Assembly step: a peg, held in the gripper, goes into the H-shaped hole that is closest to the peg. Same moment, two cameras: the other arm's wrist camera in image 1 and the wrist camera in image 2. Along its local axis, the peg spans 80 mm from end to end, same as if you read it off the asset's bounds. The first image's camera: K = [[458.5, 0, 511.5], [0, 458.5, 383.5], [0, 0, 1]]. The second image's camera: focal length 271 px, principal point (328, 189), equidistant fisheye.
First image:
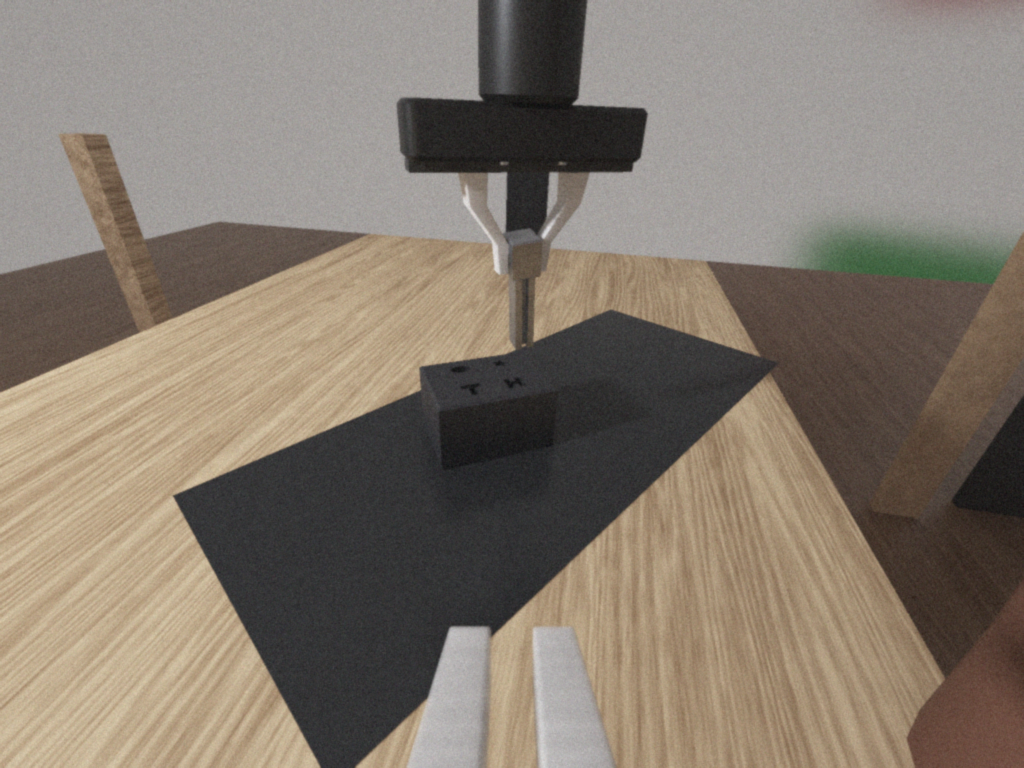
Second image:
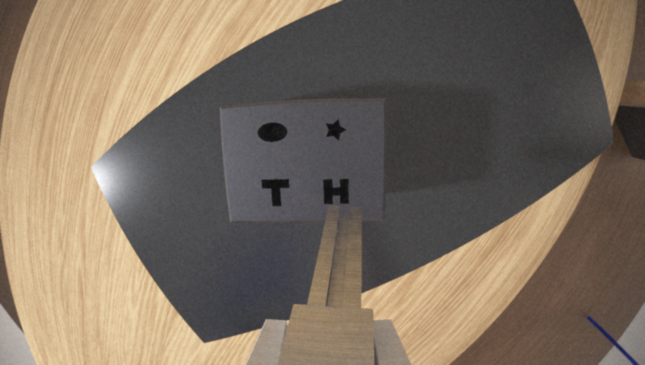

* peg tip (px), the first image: (521, 342)
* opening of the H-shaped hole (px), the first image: (514, 382)
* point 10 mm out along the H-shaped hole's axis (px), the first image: (515, 370)
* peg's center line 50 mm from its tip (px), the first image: (521, 280)
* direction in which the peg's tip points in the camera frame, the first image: [0.01, 0.75, 0.66]
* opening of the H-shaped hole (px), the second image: (336, 191)
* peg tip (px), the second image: (344, 219)
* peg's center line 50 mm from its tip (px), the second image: (335, 312)
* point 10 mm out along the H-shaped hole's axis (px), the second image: (336, 196)
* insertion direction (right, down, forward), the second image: [0.00, -0.25, 0.97]
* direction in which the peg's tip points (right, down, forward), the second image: [0.10, -0.41, 0.90]
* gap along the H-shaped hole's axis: 34.2 mm
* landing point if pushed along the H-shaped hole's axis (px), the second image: (341, 197)
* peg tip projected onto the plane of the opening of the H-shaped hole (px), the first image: (519, 384)
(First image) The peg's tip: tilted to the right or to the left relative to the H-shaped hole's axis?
right
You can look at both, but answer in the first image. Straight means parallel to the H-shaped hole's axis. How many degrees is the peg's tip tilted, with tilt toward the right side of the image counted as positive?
2°
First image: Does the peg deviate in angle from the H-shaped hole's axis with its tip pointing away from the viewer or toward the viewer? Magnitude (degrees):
away, 12°
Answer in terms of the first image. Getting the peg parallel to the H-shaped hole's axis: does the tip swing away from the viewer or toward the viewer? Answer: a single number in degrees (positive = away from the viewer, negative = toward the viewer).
-12
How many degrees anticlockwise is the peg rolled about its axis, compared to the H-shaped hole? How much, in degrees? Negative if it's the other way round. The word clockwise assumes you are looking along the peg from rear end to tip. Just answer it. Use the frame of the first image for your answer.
-1
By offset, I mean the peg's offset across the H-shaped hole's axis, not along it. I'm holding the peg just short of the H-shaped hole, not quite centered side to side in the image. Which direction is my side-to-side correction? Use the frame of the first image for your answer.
Leftward.
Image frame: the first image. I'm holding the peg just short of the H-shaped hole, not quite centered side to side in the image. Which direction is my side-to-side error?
Rightward.
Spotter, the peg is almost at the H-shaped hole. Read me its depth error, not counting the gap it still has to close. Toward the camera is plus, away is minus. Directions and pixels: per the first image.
+2.2 mm
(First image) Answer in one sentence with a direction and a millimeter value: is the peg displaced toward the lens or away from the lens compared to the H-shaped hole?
It is displaced 2.2 mm toward the lens.
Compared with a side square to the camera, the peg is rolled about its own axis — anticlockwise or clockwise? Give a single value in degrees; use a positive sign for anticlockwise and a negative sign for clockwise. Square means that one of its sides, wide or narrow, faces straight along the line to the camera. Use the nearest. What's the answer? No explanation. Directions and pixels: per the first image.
21
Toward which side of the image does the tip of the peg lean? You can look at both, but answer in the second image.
Right
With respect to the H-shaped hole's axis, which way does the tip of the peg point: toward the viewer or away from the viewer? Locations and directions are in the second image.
toward
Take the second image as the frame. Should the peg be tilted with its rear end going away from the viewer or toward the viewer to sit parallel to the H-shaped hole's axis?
toward
